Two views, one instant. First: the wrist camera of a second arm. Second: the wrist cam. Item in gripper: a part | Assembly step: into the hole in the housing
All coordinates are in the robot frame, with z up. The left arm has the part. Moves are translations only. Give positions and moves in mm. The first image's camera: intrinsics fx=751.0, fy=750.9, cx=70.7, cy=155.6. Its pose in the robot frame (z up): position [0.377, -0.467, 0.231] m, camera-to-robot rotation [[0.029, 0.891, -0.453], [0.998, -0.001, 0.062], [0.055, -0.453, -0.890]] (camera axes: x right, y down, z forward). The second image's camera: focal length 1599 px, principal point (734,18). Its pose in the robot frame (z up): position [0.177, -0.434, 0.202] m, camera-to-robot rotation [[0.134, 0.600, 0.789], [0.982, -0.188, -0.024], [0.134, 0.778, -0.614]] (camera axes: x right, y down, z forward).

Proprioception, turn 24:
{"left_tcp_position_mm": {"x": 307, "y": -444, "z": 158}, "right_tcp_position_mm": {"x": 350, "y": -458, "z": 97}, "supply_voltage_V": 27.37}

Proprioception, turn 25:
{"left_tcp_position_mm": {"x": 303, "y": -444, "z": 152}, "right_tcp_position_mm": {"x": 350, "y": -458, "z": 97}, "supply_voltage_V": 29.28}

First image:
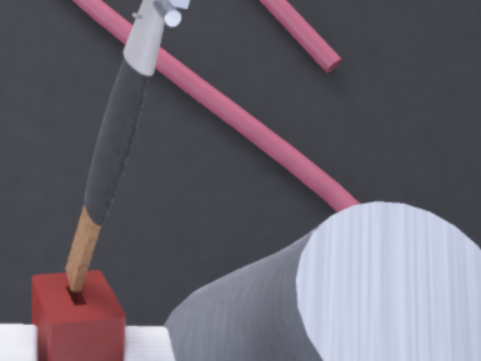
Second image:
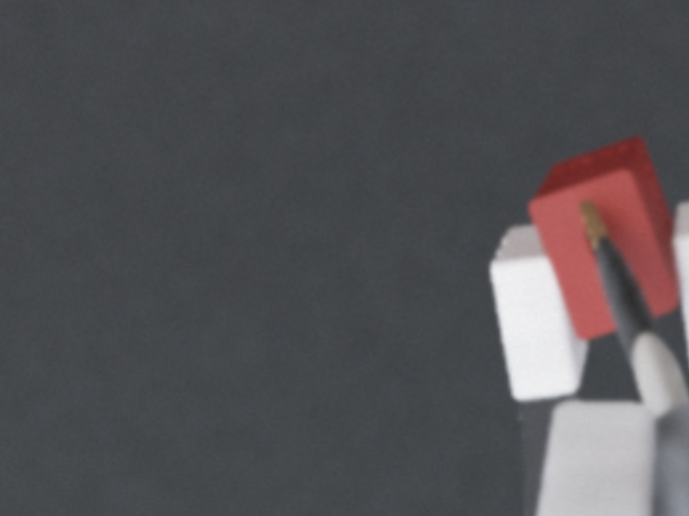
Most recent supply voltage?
29.28 V
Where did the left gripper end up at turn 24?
{"x": 307, "y": -444, "z": 158}
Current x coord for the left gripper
303
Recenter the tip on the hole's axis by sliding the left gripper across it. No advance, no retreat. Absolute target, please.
{"x": 306, "y": -444, "z": 155}
